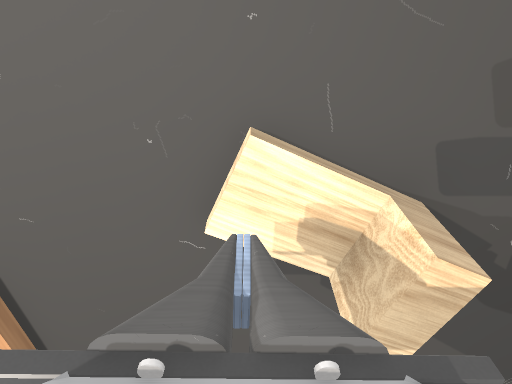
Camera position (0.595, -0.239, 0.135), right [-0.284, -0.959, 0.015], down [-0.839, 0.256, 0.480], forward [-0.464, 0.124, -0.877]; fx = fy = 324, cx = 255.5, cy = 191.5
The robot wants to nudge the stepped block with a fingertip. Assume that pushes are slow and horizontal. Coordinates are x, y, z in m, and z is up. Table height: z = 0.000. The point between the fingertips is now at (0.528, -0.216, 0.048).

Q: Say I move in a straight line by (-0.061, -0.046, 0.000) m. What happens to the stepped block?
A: It slides, and turns counterclockwise by about 25° (seen from above).

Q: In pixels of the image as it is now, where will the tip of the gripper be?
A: (395, 335)
